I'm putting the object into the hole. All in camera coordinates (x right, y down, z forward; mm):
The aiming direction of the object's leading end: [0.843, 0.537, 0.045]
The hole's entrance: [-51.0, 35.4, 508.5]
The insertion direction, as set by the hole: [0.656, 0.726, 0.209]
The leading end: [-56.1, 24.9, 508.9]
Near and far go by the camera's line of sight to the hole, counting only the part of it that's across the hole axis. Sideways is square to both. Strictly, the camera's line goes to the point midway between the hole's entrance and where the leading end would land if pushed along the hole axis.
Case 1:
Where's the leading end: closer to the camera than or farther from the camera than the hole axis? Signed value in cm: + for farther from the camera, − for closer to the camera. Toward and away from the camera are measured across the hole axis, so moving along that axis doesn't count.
0.23
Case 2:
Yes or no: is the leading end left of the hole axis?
No
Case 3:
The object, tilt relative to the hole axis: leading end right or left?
Right
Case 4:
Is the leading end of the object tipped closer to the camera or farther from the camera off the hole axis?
Closer
